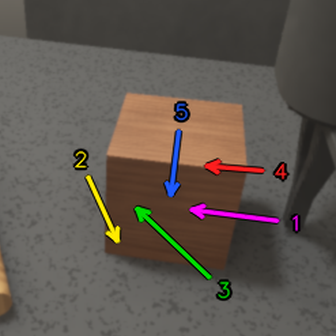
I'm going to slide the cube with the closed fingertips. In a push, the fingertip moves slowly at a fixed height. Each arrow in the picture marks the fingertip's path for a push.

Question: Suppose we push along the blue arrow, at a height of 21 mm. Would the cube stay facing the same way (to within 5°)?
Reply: Yes

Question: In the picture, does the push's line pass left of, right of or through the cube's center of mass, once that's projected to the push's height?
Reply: Through it

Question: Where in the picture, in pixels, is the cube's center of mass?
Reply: (173, 178)

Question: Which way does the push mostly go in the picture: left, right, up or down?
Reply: down

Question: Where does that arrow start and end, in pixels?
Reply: From (178, 131) to (170, 194)
